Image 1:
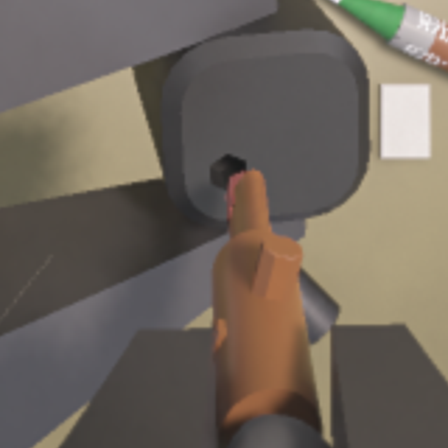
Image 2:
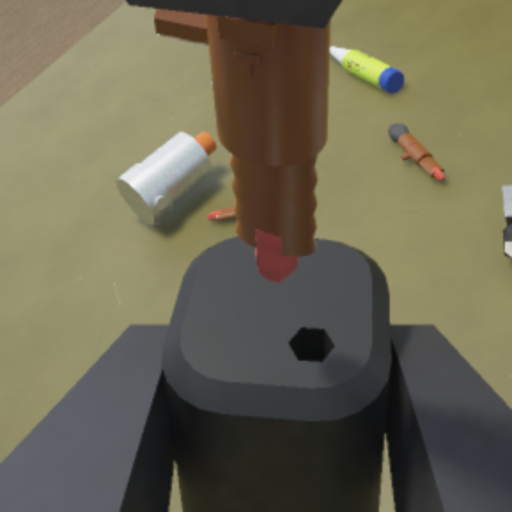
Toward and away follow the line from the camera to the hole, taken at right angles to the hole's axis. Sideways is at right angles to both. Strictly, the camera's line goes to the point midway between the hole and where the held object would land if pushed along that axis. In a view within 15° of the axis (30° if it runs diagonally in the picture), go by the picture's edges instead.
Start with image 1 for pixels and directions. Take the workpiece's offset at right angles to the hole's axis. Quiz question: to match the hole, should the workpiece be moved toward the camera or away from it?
Away from it
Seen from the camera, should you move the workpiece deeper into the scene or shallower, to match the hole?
Deeper
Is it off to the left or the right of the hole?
right
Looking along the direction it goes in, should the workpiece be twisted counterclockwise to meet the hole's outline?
Yes.
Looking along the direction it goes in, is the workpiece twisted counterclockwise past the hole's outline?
No.
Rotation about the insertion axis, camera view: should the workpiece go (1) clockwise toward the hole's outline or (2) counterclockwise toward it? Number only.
2
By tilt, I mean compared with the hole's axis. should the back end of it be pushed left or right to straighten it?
right
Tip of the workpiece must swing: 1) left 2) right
1
